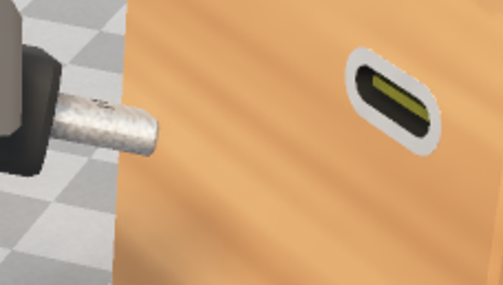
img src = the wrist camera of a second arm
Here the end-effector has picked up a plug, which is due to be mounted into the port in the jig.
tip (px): (148, 132)
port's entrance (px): (392, 100)
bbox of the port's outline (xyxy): [355, 65, 430, 137]
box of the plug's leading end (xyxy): [137, 109, 160, 157]
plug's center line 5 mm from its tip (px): (73, 118)
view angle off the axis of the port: 55 degrees
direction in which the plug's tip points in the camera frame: [0.96, 0.19, 0.22]
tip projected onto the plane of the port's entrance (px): (357, 89)
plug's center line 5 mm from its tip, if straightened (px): (81, 146)
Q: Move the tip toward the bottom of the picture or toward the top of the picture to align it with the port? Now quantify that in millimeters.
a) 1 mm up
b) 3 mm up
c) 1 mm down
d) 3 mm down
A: c
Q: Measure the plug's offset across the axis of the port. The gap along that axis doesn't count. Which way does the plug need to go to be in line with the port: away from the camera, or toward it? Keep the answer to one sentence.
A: It needs to go toward the camera.
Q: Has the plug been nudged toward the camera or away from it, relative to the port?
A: Away from it
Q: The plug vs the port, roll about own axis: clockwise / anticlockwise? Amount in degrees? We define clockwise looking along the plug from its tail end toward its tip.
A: anticlockwise, 17 degrees
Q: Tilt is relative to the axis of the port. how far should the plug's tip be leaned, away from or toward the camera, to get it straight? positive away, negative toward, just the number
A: +18°
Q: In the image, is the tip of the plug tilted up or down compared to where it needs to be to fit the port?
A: down
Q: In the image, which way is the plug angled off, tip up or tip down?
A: Tip down
